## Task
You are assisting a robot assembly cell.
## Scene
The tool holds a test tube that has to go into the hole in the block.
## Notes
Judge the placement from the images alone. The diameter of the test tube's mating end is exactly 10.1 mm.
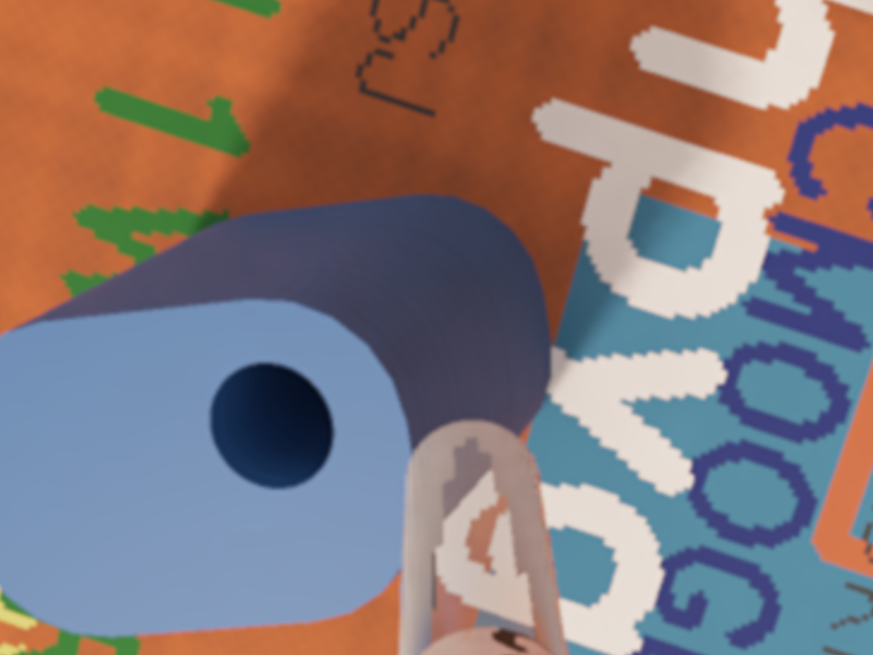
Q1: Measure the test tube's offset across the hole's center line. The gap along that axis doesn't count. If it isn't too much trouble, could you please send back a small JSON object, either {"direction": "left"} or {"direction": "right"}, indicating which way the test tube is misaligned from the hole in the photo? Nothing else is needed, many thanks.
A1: {"direction": "right"}
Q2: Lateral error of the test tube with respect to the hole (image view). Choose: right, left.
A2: Right
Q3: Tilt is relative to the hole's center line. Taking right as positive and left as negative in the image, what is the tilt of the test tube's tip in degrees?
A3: -15.3°
